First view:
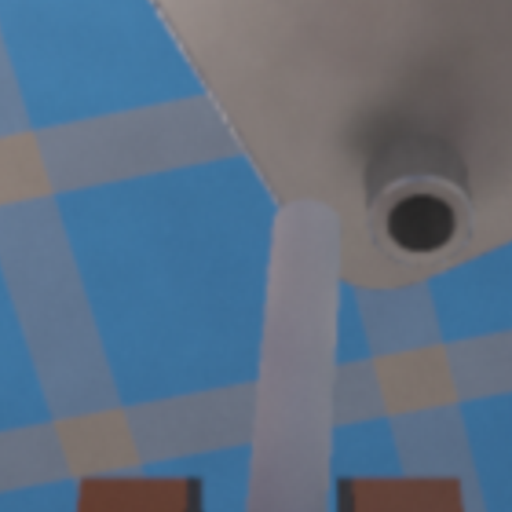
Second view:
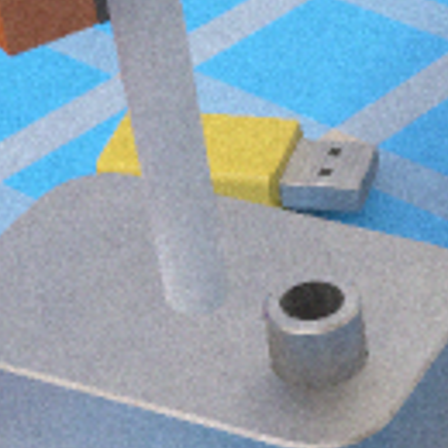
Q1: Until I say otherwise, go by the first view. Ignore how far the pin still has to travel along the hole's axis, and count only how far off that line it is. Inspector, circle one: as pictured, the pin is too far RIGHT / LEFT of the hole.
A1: Left

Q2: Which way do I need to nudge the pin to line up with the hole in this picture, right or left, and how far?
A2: Right, 10.2 mm

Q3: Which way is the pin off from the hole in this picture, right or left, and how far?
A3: Left, 10.2 mm

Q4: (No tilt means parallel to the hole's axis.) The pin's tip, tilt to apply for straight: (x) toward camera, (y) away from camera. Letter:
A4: y

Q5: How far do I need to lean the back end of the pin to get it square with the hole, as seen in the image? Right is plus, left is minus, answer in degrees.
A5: 4°

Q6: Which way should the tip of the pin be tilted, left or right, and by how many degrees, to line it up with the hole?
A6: Left, 4 degrees

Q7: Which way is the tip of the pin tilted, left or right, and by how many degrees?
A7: Right, 4 degrees

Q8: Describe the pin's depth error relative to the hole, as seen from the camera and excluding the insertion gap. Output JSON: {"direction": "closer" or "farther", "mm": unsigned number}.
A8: {"direction": "closer", "mm": 3.9}
